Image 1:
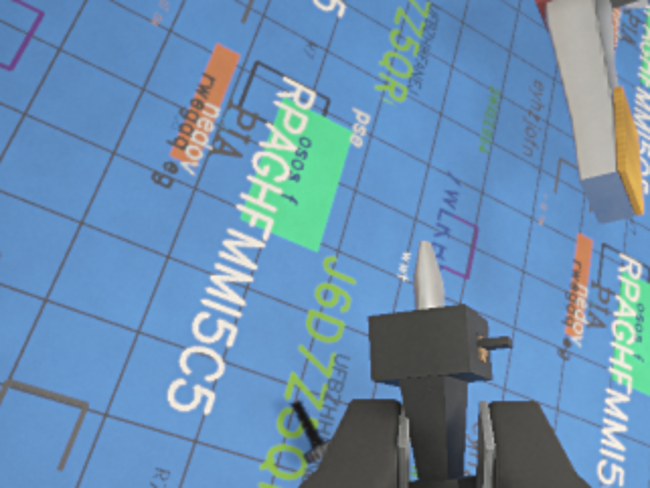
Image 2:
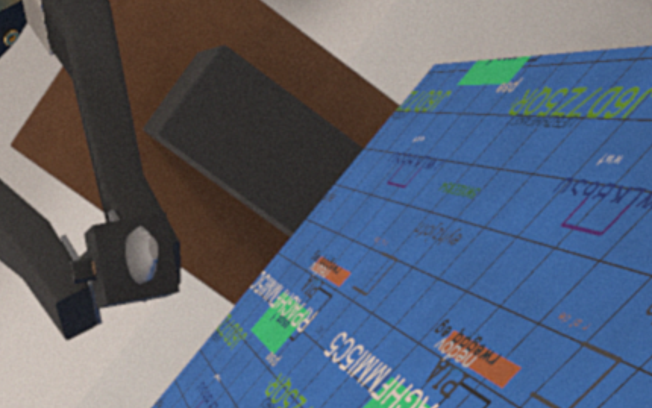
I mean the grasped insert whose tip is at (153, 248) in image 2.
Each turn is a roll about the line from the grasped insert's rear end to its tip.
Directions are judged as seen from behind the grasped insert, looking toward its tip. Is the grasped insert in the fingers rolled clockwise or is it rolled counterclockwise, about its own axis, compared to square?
Counterclockwise
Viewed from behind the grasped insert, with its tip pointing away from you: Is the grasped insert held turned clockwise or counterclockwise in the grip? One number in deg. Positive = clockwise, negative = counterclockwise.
-16
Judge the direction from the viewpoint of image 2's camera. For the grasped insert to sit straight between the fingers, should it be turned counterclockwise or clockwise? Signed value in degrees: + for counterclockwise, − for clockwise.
16
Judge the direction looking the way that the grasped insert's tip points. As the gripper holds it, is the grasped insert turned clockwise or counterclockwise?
Counterclockwise
